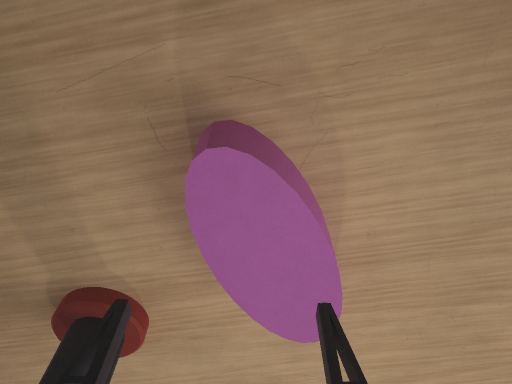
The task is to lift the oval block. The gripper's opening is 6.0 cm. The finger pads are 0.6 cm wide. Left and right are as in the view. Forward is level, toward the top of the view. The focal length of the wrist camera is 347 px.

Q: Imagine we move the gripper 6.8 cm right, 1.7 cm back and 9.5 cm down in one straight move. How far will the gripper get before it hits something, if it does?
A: All the way
